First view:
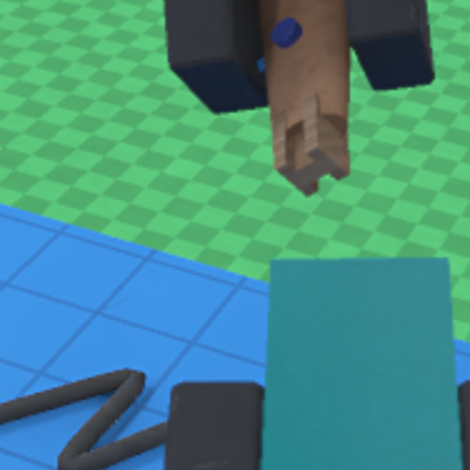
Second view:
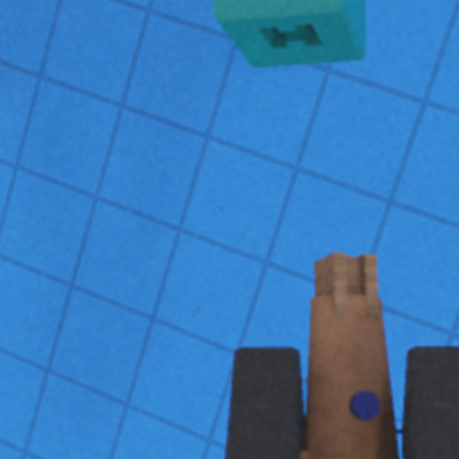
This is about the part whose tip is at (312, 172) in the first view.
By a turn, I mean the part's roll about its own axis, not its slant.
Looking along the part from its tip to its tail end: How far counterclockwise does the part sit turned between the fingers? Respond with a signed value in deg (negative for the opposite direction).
26

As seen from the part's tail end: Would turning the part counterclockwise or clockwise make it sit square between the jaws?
Counterclockwise

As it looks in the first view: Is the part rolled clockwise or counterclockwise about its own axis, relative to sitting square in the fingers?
Counterclockwise

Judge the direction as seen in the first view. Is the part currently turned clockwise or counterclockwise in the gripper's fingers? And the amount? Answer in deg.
Counterclockwise, 26 degrees
